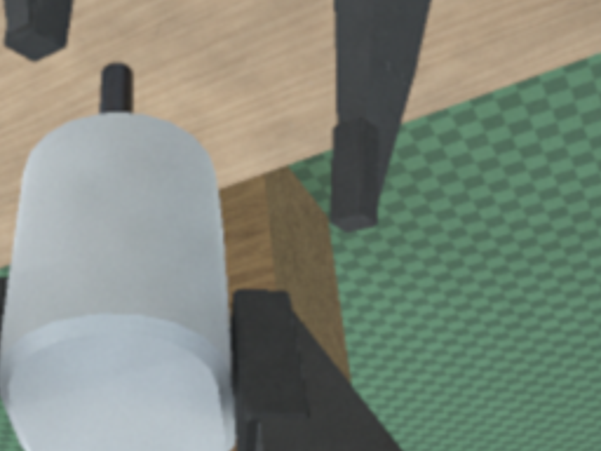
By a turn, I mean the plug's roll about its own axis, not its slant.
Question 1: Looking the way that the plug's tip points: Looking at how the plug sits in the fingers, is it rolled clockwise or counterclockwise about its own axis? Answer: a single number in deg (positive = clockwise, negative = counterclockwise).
-9
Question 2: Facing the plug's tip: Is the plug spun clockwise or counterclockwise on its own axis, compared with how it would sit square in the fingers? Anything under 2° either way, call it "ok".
clockwise
